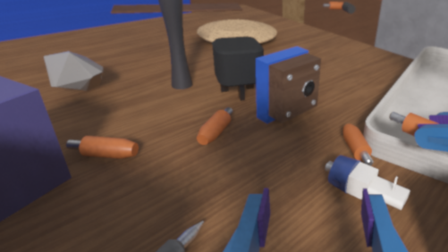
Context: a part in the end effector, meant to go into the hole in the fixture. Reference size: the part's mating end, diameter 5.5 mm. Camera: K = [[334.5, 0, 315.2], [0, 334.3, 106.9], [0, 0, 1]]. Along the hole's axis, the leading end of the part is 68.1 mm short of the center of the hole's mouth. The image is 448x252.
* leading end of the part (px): (390, 115)
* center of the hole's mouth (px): (309, 88)
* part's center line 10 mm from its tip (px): (405, 121)
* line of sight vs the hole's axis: 54°
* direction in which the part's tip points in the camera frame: [-0.75, -0.35, 0.56]
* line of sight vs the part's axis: 68°
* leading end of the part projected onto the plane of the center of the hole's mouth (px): (308, 78)
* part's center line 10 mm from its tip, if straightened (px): (405, 121)

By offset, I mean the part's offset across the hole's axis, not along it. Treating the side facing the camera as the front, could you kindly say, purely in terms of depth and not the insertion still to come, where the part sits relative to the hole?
In front of it

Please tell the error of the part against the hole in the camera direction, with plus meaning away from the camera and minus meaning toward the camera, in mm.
-6 mm
